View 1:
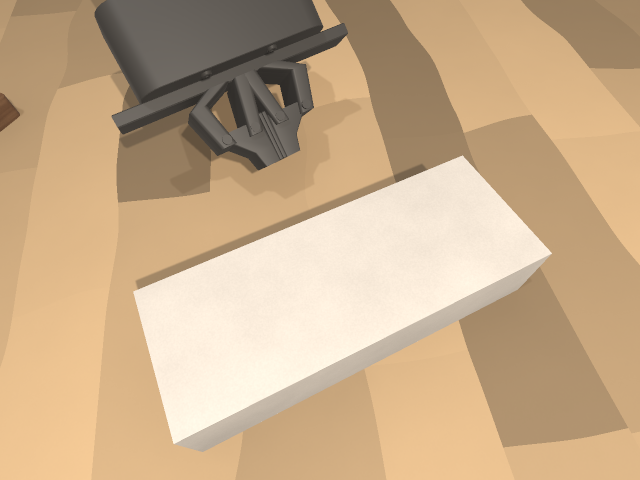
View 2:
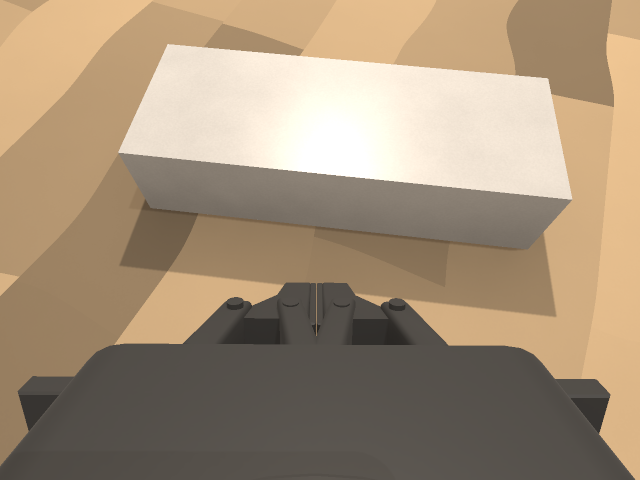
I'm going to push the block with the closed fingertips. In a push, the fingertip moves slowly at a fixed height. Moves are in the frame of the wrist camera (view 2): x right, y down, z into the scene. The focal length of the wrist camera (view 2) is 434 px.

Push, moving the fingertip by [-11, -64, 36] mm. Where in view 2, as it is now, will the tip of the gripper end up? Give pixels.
[290, 141]

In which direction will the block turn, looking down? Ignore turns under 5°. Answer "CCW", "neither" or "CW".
CW

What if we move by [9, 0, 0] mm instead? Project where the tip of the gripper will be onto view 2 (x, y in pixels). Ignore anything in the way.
[345, 313]

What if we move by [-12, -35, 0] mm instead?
[277, 204]

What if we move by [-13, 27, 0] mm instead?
[275, 398]

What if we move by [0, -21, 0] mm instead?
[316, 248]

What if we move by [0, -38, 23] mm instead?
[316, 201]
